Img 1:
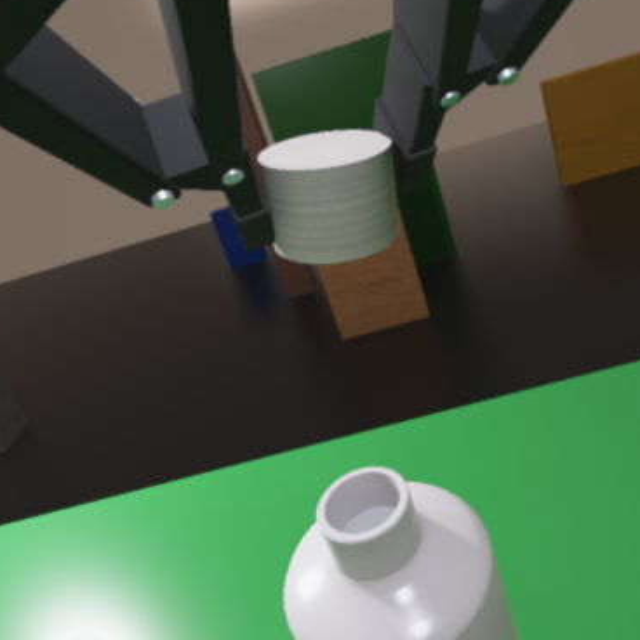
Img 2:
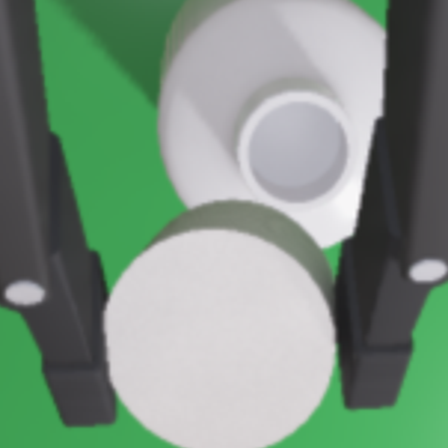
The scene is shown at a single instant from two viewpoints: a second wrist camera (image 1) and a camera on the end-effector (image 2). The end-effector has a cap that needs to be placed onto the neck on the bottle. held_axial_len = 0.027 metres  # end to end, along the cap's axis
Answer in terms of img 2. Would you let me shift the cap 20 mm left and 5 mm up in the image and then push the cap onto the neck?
No. That move goes the wrong way. Swing the cap's back end 9° right and 6° down in the image, pivoting on its leading end. Move the cap 20 mm right and 5 mm up in the image. Then slide it straight on.
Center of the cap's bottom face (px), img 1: (336, 235)
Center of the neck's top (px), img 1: (362, 501)
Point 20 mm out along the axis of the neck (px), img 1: (343, 452)
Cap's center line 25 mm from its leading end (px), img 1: (325, 154)
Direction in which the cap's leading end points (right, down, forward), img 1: [0.12, 0.92, 0.38]
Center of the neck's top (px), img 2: (298, 153)
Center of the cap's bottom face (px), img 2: (235, 301)
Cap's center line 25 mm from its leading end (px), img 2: (219, 343)
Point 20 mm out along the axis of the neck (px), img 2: (306, 174)
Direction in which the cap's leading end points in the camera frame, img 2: [0.08, -0.38, 0.92]
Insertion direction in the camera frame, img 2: [-0.07, -0.48, 0.88]
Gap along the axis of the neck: 87 mm
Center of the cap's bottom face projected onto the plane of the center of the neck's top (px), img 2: (219, 174)
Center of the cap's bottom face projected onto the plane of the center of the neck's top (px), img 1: (413, 467)

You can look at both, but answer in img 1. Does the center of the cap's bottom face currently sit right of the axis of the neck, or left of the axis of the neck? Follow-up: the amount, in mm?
Right, 20 mm

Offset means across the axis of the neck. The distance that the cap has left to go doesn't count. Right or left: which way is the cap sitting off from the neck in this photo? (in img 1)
right
